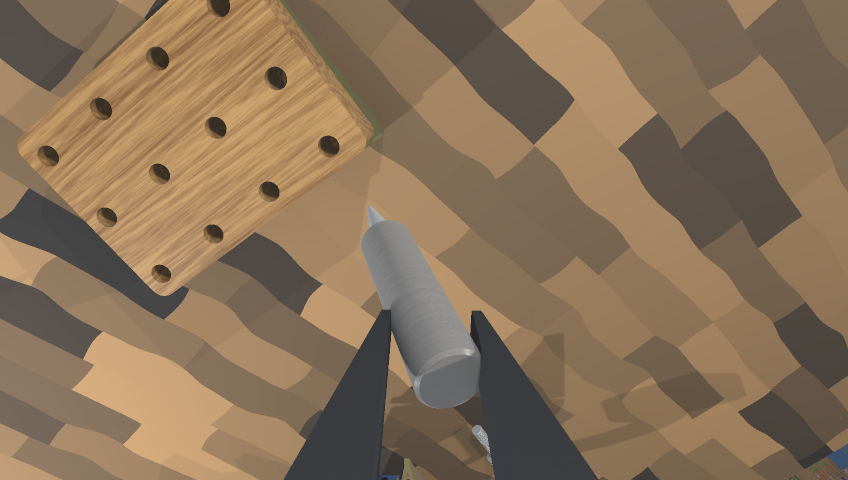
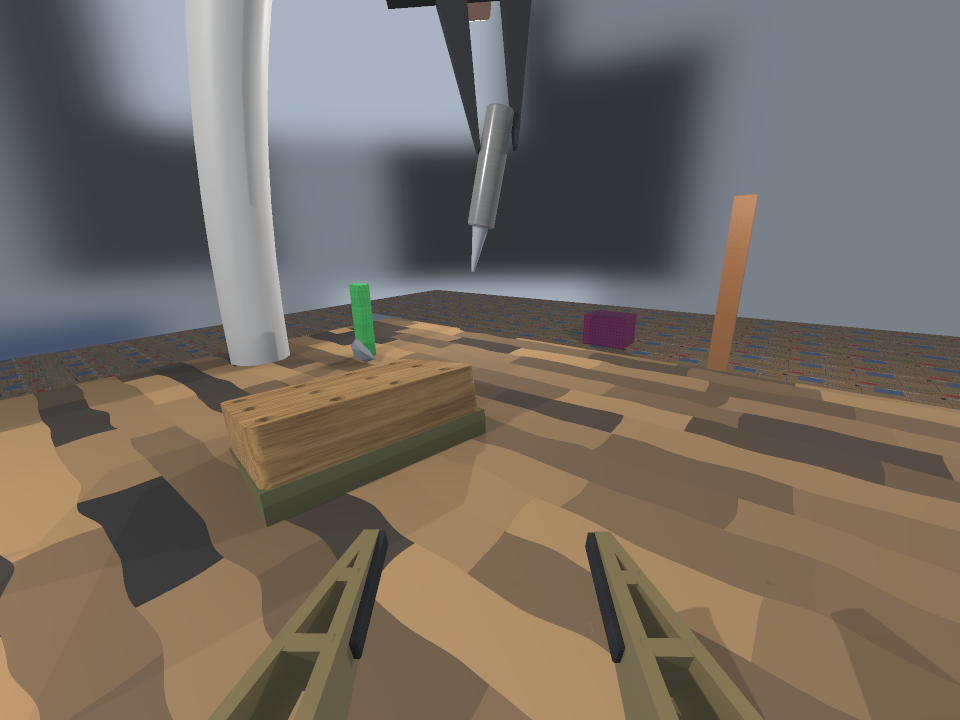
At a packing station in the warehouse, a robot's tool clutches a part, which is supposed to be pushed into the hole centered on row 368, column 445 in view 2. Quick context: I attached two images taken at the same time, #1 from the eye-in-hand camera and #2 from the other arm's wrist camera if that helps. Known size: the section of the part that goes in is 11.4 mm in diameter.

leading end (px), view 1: (369, 208)
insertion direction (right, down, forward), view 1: [0.02, -0.34, 0.94]
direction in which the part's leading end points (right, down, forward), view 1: [-0.28, -0.45, 0.85]
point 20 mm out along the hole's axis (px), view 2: (442, 344)
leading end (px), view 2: (472, 271)
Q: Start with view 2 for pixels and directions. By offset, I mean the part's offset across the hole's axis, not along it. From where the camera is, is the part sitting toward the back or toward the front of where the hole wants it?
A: front
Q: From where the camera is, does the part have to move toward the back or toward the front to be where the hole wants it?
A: back
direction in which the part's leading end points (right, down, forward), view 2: [-0.18, 0.94, 0.28]
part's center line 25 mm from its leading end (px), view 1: (382, 234)
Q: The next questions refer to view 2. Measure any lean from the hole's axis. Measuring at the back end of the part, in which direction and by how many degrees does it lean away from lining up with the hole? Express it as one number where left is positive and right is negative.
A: -18°
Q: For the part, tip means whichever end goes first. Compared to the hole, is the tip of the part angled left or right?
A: Left.
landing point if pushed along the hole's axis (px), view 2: (485, 366)
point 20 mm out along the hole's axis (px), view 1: (320, 153)
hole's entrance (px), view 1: (328, 146)
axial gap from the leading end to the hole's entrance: 71.0 mm
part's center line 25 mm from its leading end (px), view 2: (478, 236)
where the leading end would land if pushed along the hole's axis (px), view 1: (385, 172)
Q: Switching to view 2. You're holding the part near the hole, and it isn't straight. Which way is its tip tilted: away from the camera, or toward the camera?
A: away
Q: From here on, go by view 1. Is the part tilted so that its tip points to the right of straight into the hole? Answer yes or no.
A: no
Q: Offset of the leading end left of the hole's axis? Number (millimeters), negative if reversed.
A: -30.7
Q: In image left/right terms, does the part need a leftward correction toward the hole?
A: Yes
